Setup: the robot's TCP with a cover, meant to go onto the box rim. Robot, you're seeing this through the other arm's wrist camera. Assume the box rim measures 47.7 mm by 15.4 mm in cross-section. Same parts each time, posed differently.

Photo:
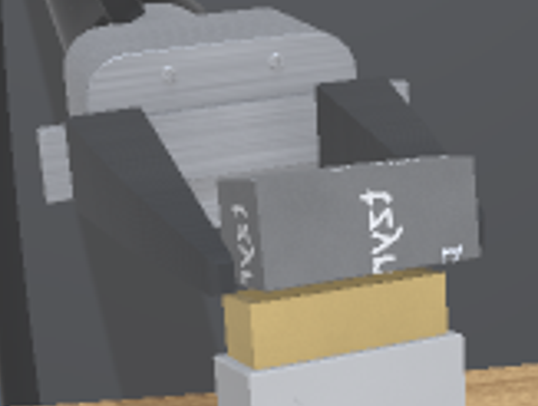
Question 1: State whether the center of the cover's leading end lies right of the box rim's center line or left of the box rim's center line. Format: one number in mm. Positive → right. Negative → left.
+4.5
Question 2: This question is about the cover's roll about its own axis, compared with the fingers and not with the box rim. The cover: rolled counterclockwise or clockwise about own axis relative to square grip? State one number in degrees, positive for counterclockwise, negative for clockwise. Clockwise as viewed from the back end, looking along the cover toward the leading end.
+10
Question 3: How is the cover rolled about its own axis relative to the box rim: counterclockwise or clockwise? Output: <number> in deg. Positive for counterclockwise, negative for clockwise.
+1
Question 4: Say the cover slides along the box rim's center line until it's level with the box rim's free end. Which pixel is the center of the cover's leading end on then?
(355, 279)
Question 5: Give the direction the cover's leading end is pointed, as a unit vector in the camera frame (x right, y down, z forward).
[0.08, 0.99, 0.15]
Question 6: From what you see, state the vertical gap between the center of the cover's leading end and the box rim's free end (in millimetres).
2.2 mm

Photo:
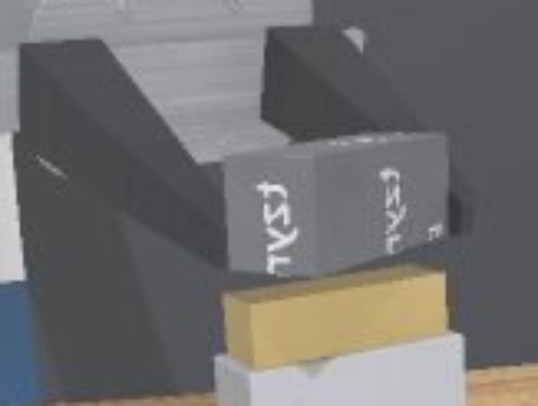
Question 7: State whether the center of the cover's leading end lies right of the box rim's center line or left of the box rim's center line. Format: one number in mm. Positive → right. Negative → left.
+3.1
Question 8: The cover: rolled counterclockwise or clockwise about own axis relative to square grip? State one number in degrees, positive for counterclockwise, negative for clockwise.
+30
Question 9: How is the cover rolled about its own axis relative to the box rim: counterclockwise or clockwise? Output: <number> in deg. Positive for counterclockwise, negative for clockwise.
+30
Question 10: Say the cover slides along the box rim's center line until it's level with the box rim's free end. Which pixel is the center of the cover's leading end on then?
(349, 291)
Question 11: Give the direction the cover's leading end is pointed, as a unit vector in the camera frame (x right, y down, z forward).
[0.04, 0.98, 0.20]
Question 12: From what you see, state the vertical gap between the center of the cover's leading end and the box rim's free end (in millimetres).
8.5 mm

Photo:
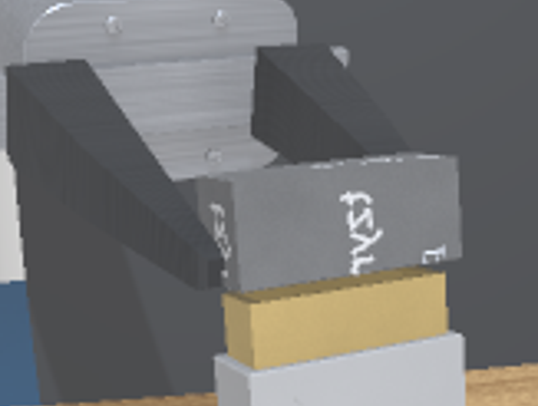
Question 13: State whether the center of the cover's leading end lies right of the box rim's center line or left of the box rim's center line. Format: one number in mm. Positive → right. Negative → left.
0.0
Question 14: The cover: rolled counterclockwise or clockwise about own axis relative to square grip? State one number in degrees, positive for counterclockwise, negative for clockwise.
0
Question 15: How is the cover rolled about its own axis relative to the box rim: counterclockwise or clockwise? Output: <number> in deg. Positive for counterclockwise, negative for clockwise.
0
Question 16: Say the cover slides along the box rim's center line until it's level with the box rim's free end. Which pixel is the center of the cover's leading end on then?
(335, 283)
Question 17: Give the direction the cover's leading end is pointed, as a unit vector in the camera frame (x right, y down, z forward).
[0.06, 0.98, 0.19]
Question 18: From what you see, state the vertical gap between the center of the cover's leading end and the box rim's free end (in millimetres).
3.2 mm

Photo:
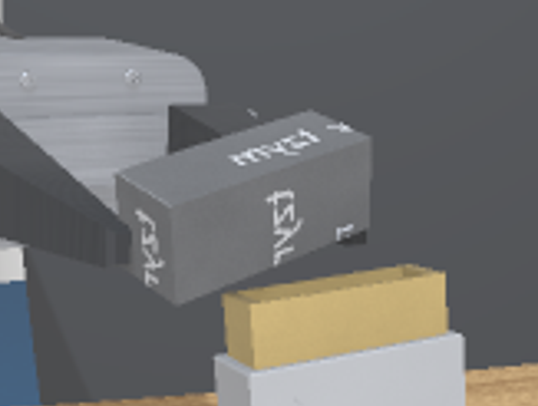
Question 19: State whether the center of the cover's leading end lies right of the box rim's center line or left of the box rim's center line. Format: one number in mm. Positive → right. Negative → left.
-18.7
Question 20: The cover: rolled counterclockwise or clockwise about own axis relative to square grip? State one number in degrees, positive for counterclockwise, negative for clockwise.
+11
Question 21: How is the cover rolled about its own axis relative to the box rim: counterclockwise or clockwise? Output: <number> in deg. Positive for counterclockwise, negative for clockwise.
+14
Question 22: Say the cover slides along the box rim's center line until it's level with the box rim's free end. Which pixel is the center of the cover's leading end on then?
(251, 285)
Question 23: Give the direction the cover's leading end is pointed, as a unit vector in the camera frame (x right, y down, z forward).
[-0.04, 0.86, 0.51]
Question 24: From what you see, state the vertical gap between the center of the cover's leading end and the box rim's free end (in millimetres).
8.6 mm

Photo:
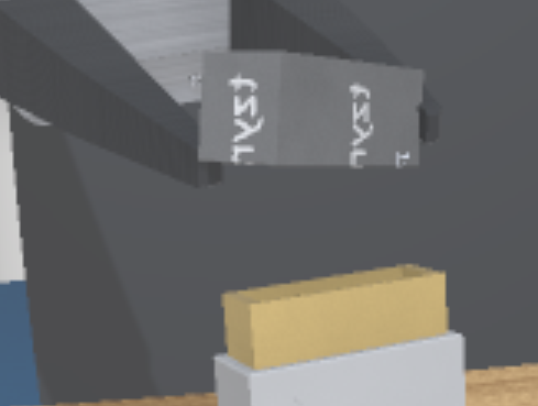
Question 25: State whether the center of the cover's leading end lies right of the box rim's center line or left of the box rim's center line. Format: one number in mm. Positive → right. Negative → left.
-2.8
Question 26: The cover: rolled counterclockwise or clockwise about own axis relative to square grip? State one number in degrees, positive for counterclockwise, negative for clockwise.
+25
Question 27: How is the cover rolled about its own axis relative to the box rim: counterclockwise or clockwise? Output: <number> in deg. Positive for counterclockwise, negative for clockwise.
+27
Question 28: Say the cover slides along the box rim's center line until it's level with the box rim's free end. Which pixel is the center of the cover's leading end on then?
(322, 279)
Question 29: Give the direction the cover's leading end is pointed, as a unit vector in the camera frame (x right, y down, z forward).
[-0.05, 0.99, 0.13]
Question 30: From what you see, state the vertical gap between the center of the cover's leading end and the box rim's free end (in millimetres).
26.2 mm

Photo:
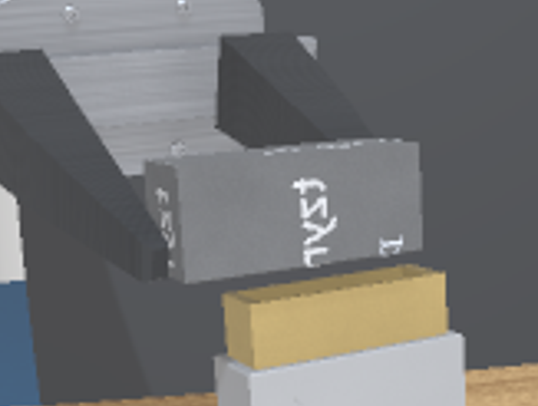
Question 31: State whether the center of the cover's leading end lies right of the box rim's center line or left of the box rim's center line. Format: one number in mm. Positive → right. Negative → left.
-9.8
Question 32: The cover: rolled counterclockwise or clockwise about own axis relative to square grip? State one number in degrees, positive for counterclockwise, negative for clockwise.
0
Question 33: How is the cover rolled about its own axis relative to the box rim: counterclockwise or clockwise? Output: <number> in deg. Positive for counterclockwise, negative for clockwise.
0
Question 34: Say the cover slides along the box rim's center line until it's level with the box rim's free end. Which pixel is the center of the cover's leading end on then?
(290, 296)
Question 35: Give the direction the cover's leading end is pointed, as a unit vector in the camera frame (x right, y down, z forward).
[0.04, 0.98, 0.20]
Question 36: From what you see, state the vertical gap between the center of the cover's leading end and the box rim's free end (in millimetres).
7.9 mm

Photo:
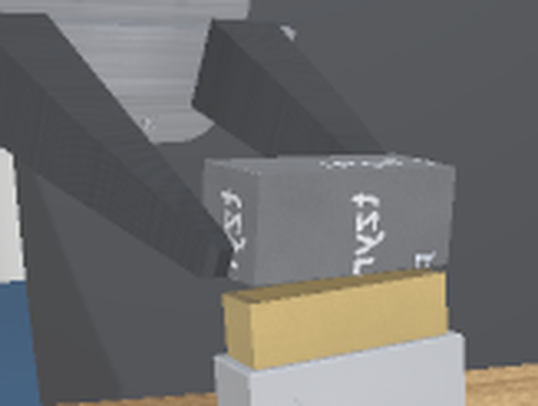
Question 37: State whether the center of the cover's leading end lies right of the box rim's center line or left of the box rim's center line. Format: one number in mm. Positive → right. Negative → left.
-1.5
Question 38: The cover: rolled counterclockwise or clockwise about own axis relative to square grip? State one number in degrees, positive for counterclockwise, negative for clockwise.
0
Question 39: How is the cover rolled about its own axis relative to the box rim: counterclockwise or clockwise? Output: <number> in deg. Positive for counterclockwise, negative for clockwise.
+11
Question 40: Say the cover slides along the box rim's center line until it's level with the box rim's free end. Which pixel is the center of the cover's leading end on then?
(328, 282)
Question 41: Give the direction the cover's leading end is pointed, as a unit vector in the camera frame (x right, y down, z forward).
[-0.07, 0.97, 0.23]
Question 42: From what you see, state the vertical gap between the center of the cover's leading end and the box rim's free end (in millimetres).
3.7 mm

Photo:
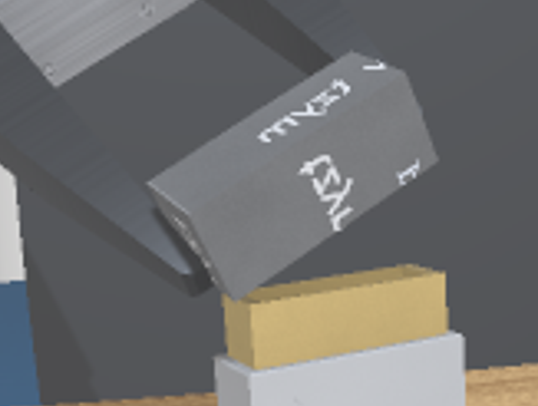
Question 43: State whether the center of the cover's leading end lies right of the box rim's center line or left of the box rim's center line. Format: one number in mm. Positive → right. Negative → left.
-3.4
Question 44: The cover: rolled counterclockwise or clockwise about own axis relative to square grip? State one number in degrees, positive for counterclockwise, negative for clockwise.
0
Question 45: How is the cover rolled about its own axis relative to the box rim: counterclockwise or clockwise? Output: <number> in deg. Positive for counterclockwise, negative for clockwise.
0
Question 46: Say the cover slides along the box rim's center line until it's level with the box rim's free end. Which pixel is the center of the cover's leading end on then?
(319, 289)
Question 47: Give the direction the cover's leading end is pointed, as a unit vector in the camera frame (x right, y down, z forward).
[0.32, 0.74, 0.59]
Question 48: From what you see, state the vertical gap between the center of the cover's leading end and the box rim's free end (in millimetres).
16.4 mm
